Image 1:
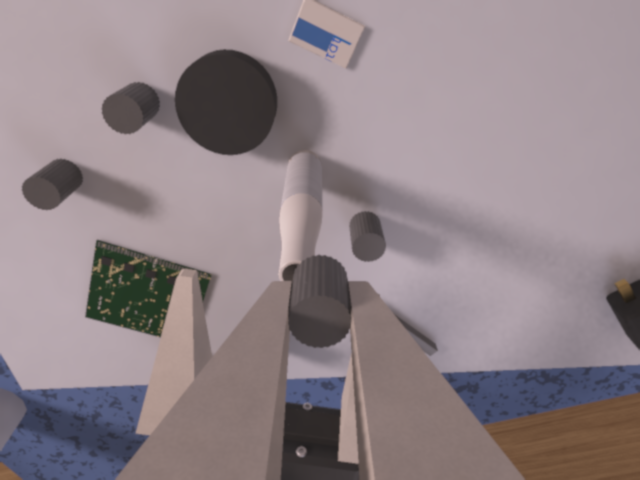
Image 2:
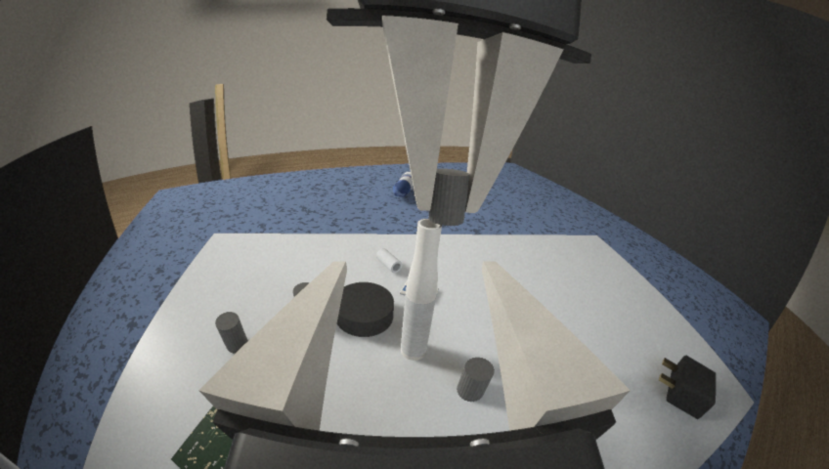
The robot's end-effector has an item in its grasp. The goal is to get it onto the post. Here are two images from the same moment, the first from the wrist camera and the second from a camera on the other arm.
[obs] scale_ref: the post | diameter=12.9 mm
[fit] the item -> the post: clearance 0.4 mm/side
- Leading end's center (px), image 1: x=320, y=278
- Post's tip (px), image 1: x=296, y=275
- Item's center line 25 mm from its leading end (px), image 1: x=319, y=320
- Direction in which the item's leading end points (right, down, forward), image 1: [0.01, -0.43, 0.90]
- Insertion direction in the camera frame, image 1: [0.00, -0.52, 0.86]
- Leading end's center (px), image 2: x=446, y=219
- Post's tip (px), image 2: x=430, y=223
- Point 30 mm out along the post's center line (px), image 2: x=436, y=169
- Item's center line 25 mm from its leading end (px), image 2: x=451, y=174
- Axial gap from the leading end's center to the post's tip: 0.26 cm
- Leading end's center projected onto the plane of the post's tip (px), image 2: x=445, y=223
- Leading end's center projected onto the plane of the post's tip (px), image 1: x=320, y=274
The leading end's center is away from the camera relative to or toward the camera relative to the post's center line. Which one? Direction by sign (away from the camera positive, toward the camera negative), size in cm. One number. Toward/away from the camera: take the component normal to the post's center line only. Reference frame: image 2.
0.24
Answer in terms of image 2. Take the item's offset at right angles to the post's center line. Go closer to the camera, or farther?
Closer.
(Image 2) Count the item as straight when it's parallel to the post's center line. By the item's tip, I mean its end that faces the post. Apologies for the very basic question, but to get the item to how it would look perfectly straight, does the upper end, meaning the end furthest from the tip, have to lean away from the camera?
No
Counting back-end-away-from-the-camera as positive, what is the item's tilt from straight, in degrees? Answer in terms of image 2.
6 degrees
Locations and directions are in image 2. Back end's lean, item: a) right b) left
b
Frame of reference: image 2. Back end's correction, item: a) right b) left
a
